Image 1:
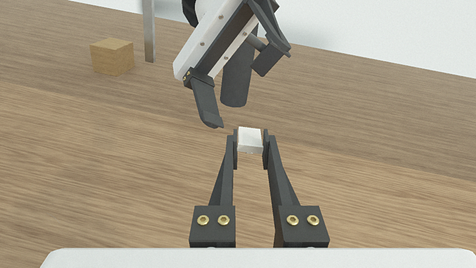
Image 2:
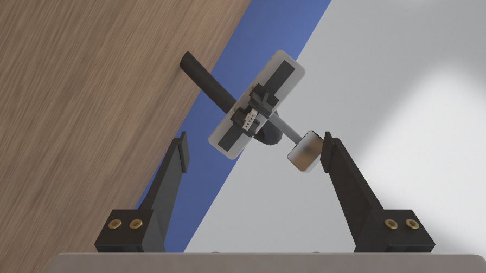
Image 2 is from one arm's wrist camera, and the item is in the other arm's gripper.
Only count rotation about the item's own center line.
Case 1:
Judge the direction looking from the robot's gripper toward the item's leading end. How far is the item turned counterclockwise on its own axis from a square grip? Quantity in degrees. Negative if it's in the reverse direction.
-9
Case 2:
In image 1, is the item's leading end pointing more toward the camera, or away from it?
Away
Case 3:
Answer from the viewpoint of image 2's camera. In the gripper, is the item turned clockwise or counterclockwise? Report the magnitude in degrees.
Counterclockwise, 9°
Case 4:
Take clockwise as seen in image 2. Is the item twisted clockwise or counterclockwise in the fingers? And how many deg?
Counterclockwise, 9°
